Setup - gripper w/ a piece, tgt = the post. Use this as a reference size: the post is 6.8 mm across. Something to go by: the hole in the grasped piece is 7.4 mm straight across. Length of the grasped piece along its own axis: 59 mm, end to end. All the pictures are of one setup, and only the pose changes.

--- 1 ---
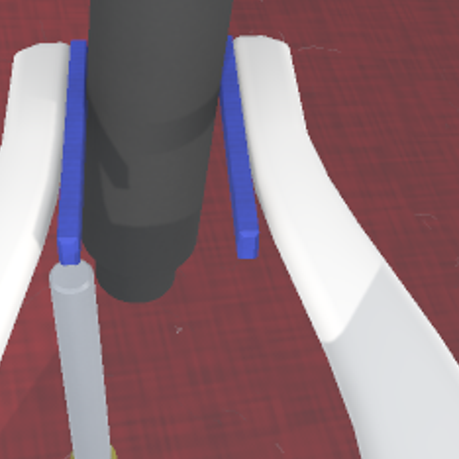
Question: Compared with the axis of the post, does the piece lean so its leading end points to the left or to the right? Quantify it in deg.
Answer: 6 degrees left
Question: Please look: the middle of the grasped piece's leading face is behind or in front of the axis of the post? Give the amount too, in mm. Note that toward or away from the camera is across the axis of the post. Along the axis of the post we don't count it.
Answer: 3.6 mm in front
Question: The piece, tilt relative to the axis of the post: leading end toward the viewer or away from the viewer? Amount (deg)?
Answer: 1 degree away
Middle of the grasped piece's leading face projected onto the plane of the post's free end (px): (136, 285)

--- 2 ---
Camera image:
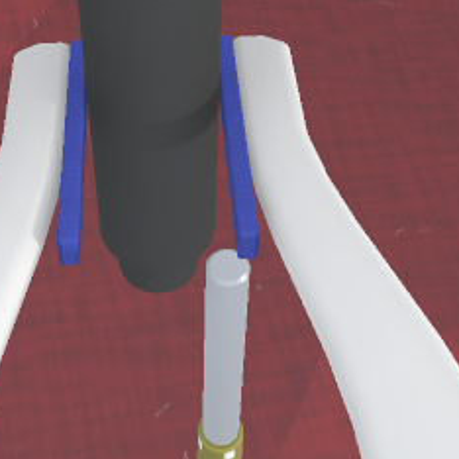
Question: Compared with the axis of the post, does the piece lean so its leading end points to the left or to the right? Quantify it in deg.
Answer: 0 degrees
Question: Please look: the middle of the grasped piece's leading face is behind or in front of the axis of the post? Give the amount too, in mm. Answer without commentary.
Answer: 1.8 mm in front
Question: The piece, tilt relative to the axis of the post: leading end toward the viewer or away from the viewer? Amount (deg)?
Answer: 0 degrees
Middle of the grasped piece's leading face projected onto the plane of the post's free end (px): (159, 274)

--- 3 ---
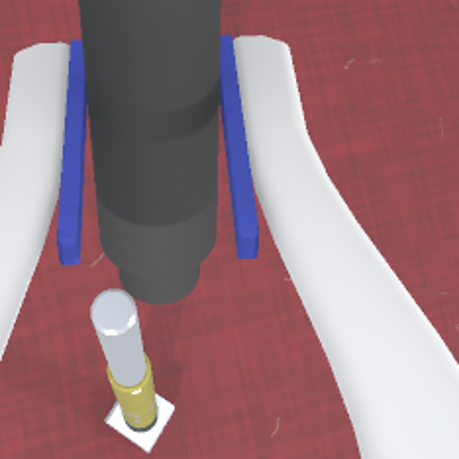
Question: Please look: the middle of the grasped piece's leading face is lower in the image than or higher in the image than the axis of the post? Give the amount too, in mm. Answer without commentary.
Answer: 5.1 mm higher
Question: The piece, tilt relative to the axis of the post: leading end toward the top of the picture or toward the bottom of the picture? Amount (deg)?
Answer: 25 degrees down
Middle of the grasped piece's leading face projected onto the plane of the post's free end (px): (159, 276)

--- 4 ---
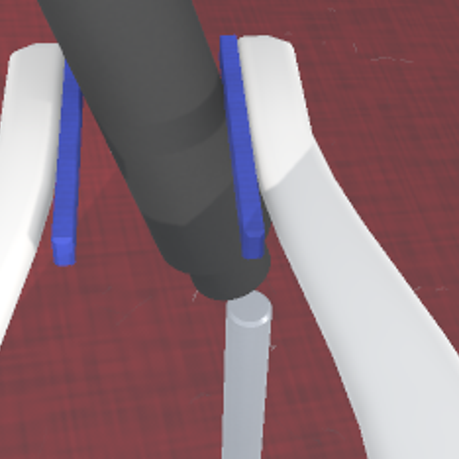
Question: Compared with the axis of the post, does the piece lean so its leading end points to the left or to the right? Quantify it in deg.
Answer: 17 degrees right
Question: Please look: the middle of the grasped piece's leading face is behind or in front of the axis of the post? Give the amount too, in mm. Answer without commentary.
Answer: 1.2 mm behind
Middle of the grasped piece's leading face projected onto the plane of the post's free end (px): (230, 297)

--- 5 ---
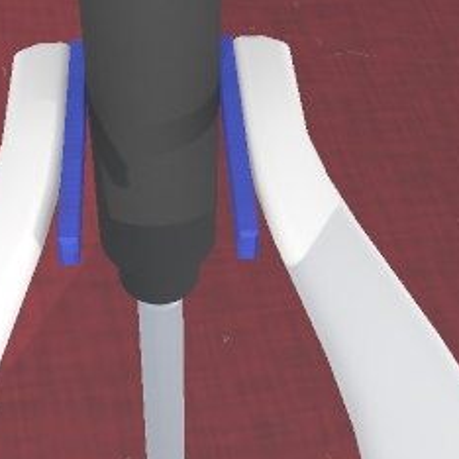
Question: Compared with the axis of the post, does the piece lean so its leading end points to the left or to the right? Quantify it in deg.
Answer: 0 degrees
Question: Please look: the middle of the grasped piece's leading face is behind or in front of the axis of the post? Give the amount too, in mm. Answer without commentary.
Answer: 0.0 mm
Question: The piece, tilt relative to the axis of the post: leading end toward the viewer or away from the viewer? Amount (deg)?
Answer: 0 degrees
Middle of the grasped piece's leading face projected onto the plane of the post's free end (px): (159, 290)
